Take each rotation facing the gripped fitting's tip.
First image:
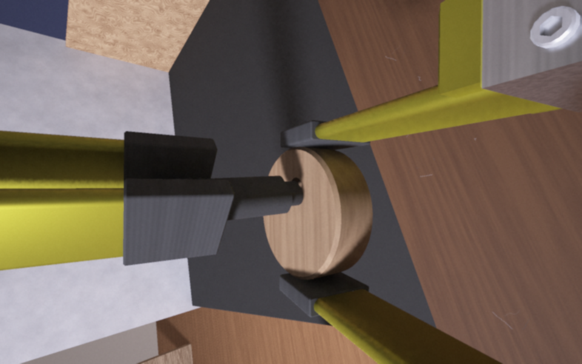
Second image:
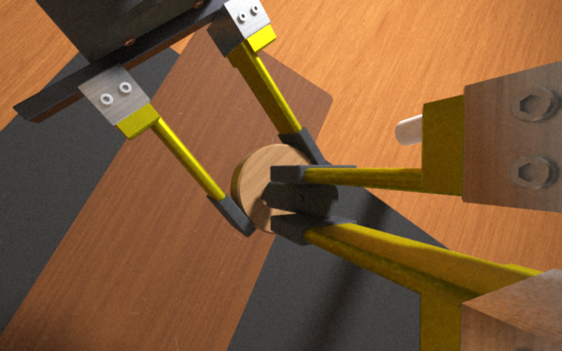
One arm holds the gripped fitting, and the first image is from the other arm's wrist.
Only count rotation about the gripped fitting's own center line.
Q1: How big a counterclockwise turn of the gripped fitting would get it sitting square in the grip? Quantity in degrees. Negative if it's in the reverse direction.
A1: -2
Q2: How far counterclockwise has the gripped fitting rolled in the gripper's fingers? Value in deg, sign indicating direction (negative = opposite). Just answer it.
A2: 2
